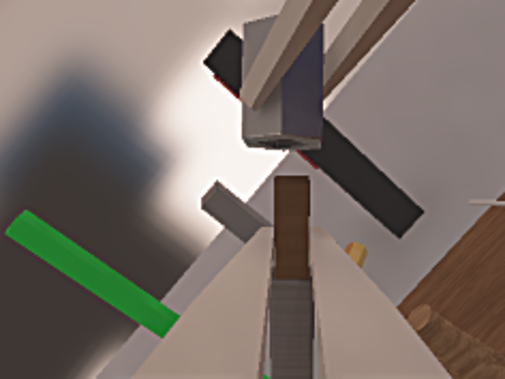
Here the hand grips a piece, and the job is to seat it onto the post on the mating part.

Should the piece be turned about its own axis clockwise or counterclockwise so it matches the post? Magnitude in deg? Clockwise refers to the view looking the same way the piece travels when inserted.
Counterclockwise, 31°
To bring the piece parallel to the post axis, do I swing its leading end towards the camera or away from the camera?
Away
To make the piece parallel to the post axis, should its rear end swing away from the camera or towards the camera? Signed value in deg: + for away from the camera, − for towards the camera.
-19
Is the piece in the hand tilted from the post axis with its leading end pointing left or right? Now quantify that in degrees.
Left, 1°
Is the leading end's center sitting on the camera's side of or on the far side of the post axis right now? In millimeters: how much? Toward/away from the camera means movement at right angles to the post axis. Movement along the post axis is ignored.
Can't tell exactly from this view: somewhere between 7.0 mm to the camera's side and 5.0 mm to the far side. A closer look or another angle would help.
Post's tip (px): (291,179)
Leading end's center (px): (282,143)
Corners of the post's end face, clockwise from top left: (274,175), (309,175), (310,182), (273,182)
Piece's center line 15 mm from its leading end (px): (283,85)
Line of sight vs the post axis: 78°
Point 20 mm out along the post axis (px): (291,101)
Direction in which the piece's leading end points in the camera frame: [-0.02, 1.00, 0.00]
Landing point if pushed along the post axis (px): (282,181)
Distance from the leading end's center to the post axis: 4.4 mm
